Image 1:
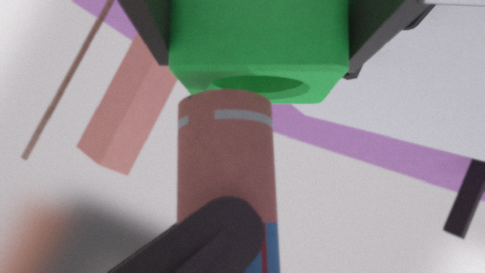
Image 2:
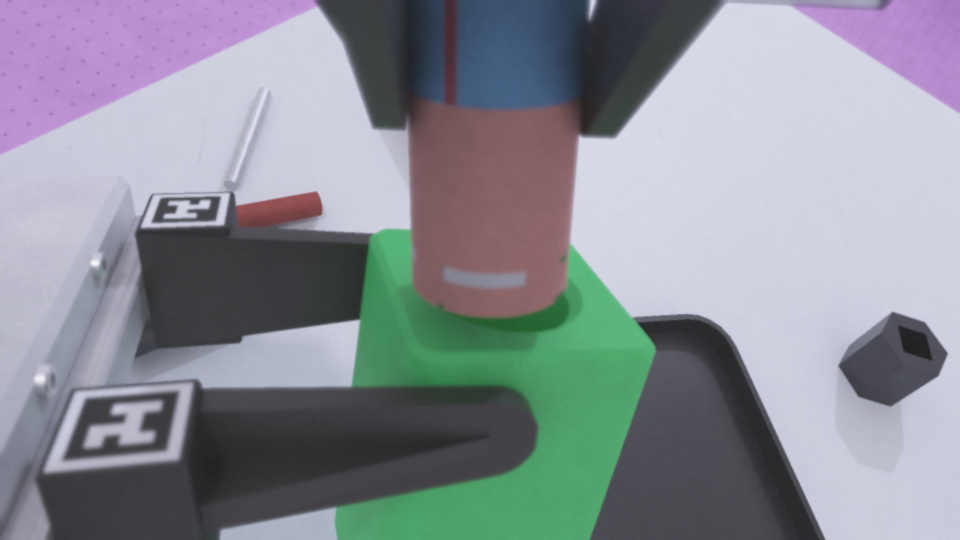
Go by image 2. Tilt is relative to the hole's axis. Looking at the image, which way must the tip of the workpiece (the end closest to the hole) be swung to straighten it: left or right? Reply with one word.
left
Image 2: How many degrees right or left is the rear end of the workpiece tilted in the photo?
9° left.
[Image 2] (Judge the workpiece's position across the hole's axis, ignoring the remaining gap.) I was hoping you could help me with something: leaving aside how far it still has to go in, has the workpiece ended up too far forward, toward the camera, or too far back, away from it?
forward
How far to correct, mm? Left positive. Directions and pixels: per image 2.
-2 mm
